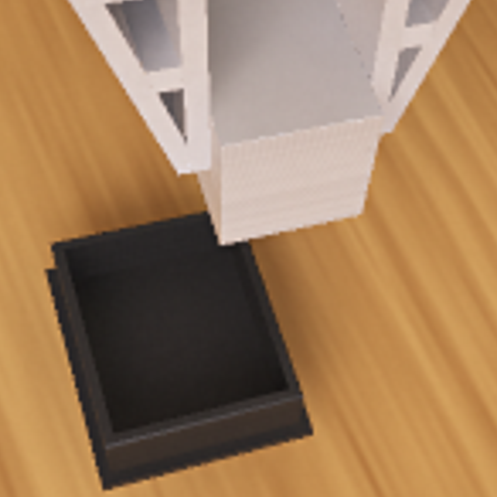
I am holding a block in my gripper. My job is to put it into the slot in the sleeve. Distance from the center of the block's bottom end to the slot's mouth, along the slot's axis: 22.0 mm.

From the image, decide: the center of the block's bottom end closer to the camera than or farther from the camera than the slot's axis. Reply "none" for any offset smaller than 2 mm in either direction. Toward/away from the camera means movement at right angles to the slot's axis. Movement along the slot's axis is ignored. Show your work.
Bottom at [264, 154], slot at [174, 317]
Gap along the axis ≈ 22.0 mm
Pushed straight in, it lands at [258, 238]
Its miss has a component of 81.3 px farther from the camera
Scale that way ≈ 5.24 px/mm
Offset = 81.3 / 5.24 = 15.5 mm
Final answer: farther
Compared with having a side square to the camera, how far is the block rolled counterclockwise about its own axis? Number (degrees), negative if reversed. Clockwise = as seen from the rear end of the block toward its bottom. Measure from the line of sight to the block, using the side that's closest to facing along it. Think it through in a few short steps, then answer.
Across its bottom, its midline runs from [194, 168] to [331, 141]
Square to the camera, that would run from [192, 147] to [335, 161]
So it's rolled about 20° counterclockwise
Final answer: 20
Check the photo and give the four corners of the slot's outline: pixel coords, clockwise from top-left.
[63, 249], [229, 214], [289, 389], [113, 434]
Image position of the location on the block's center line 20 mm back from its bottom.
[271, 55]
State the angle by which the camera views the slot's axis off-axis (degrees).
29°
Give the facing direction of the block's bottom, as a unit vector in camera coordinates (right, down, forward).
[-0.11, 0.38, 0.92]
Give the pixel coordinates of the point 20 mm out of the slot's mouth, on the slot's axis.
[169, 248]
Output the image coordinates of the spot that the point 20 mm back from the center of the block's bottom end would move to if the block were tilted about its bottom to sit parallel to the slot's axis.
[272, 54]
